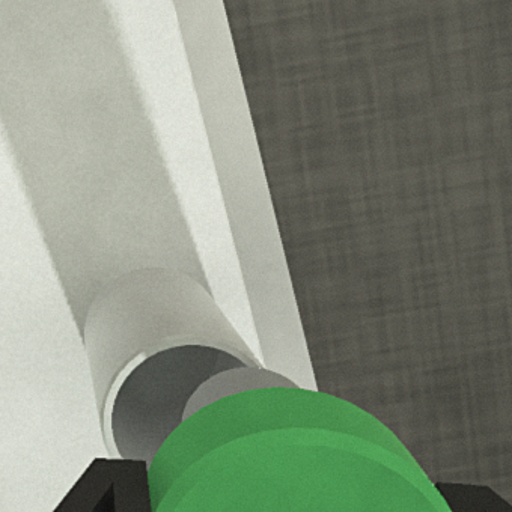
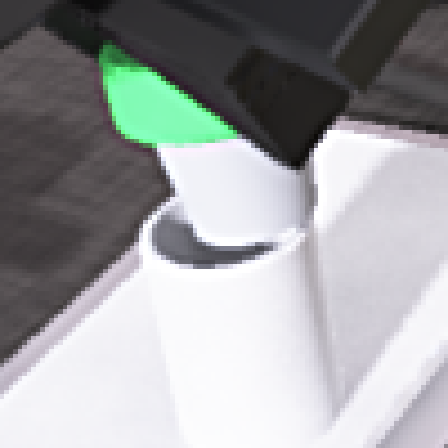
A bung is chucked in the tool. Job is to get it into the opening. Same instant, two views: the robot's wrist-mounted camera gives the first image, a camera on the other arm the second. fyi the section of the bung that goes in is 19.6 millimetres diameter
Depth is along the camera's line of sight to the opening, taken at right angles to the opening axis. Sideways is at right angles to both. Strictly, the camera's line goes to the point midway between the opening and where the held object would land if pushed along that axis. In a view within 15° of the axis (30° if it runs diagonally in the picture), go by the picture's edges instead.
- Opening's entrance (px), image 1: (190, 420)
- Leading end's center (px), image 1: (249, 430)
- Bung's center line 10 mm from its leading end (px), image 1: (266, 477)
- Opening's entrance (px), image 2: (226, 223)
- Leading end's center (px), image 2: (256, 212)
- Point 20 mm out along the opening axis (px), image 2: (199, 89)
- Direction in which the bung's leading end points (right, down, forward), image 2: [0.22, 0.92, 0.32]
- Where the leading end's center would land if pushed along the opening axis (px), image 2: (261, 236)
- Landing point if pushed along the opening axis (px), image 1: (240, 416)
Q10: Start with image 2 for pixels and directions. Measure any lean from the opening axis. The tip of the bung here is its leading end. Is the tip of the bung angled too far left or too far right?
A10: Too far right
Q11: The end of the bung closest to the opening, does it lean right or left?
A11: It leans right.
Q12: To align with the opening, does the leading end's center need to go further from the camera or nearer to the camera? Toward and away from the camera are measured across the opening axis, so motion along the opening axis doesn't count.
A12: Further
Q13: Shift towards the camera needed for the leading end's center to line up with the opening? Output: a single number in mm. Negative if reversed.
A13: -5
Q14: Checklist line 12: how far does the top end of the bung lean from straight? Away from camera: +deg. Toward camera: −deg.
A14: 5°
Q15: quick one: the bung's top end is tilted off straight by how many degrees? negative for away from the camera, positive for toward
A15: -5°
